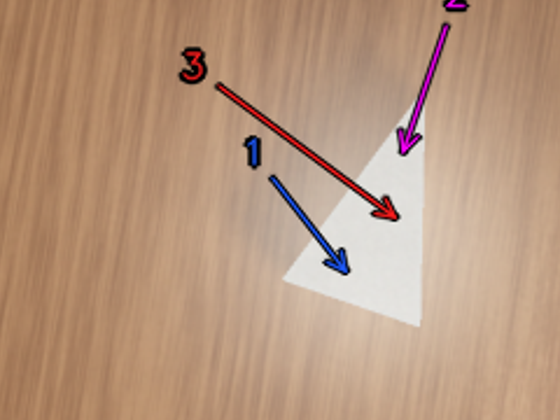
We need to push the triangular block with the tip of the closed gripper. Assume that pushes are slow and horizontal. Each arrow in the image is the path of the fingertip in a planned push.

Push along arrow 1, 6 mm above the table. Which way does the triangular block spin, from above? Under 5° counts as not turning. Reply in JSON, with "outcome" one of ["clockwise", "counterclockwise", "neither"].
{"outcome": "counterclockwise"}
